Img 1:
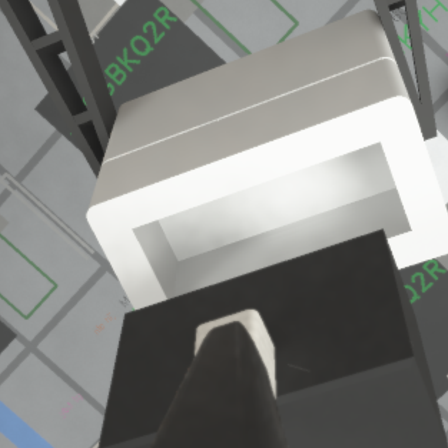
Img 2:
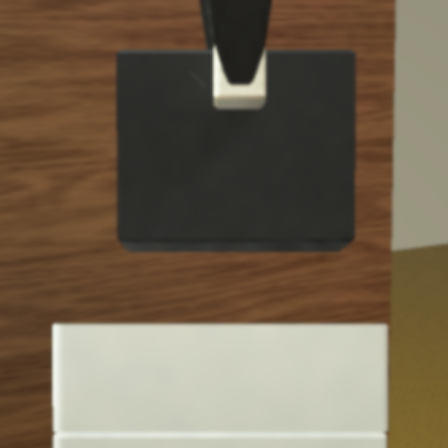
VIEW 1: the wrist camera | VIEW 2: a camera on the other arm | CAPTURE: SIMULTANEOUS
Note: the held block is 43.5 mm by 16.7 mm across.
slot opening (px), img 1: [270, 229]
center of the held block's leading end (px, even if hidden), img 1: [268, 311]

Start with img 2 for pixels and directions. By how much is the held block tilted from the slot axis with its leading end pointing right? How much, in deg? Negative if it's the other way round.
0.0
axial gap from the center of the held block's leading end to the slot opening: 15.3 mm
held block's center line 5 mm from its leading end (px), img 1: [268, 328]
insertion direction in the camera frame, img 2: [0.00, 1.00, 0.03]
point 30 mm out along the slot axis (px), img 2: [219, 164]
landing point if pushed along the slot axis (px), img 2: [234, 327]
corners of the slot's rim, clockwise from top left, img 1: [131, 228], [380, 141], [412, 230], [172, 309]
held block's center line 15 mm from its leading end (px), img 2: [234, 168]
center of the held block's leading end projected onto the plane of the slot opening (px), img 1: [266, 263]

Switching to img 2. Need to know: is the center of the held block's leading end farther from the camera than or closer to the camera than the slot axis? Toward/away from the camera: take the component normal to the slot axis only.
farther
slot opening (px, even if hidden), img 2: [219, 327]
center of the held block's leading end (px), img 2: [234, 247]

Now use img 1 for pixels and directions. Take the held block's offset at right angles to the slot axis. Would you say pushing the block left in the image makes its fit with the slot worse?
Yes

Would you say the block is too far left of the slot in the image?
Yes
